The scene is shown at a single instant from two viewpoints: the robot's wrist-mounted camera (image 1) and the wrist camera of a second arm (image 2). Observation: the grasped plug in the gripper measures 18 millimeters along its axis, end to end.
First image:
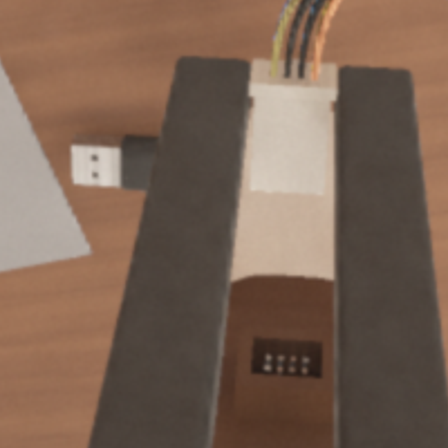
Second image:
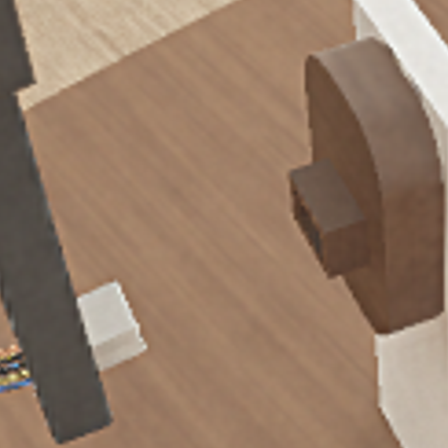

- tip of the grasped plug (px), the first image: (287,180)
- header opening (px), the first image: (287,357)
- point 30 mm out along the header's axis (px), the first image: (295,214)
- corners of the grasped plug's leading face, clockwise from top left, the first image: (252,165), (323,169), (323,196), (249,191)
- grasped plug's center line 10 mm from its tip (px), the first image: (291,122)
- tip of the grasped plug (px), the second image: (131,315)
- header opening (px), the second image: (308,225)
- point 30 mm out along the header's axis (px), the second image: (138,285)
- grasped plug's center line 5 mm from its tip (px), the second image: (104,327)
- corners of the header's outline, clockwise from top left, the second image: (293,189), (319,233), (322,261), (297,217)
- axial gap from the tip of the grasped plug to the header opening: 32 mm
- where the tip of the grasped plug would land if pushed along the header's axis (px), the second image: (313,249)
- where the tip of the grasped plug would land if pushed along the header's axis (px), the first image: (278,333)

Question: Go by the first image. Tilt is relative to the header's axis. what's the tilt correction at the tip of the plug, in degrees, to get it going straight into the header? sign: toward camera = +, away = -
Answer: -7°

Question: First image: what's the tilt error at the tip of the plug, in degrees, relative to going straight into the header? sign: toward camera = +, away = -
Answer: +7°

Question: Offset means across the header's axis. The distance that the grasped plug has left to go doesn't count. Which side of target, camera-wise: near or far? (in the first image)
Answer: Far.

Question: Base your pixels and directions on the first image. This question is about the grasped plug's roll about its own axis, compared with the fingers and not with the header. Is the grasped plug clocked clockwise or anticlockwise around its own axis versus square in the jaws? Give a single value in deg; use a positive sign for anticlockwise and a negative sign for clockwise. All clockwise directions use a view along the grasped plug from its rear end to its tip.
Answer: 0

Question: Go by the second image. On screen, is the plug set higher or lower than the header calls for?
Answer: lower

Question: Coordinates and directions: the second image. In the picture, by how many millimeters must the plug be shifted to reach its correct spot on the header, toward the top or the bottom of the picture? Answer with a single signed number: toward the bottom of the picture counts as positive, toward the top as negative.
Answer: -4 mm
